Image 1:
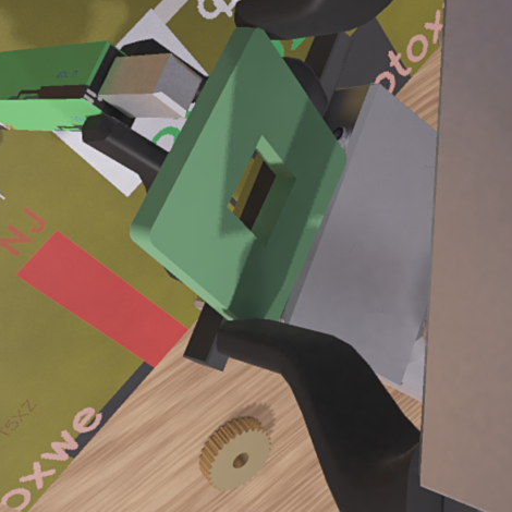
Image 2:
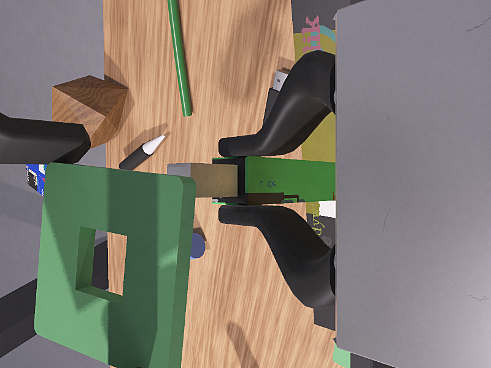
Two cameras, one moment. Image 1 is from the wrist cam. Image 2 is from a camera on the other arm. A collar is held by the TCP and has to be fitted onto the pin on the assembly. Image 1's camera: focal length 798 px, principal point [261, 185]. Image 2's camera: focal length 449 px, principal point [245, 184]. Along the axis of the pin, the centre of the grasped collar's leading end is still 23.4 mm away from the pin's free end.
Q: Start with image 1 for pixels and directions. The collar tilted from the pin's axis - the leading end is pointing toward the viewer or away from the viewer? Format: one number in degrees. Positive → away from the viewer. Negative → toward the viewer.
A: -9
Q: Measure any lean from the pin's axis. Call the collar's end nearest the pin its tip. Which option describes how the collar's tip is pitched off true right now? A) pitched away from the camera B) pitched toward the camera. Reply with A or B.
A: B
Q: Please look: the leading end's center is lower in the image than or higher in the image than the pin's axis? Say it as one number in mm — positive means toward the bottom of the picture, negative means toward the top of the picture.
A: 19.5
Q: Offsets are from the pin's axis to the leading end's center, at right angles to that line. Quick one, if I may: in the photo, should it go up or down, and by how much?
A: Up, 19.5 mm
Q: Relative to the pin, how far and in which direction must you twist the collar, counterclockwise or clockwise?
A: Twist it 5° counterclockwise.
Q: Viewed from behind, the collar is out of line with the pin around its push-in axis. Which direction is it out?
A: Clockwise
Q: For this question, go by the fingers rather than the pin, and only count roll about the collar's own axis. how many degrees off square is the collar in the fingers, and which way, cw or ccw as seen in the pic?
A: 30° cw
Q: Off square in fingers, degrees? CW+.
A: +30°
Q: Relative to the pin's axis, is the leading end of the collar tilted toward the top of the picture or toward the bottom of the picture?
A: Up
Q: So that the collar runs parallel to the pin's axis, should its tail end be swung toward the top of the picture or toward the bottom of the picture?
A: Up
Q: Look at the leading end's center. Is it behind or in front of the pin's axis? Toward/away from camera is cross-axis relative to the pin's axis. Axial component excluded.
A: In front
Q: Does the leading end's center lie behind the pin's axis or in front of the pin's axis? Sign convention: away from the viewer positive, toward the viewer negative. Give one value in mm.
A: -3.6
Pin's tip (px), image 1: [181, 85]
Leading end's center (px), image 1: [243, 188]
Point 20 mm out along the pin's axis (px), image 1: [248, 83]
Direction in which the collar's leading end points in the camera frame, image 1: [-0.80, -0.13, 0.58]
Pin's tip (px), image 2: [175, 180]
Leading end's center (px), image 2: [115, 261]
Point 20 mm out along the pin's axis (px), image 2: [113, 179]
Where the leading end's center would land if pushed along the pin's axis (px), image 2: [190, 249]
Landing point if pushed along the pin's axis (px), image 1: [164, 180]
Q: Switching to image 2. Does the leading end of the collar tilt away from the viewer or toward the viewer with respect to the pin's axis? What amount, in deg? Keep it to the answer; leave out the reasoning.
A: 10° away
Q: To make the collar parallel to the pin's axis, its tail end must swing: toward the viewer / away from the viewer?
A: Away
